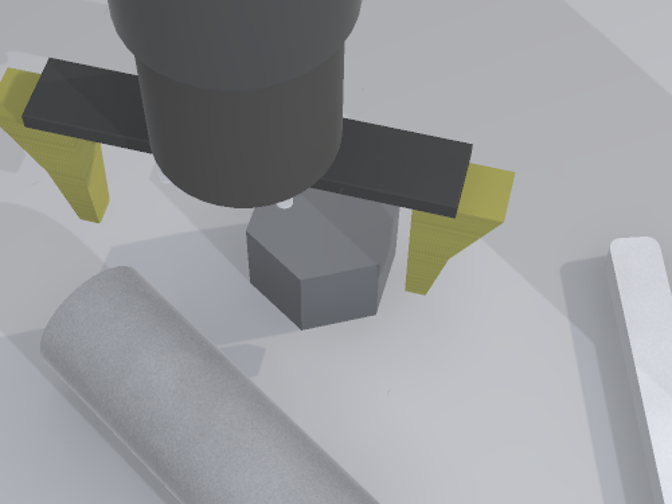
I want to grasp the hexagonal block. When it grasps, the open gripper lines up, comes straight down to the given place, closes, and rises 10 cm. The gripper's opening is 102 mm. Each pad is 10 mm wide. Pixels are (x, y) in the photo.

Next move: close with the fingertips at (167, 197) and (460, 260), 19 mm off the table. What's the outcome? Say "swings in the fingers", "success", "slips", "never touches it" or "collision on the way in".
success
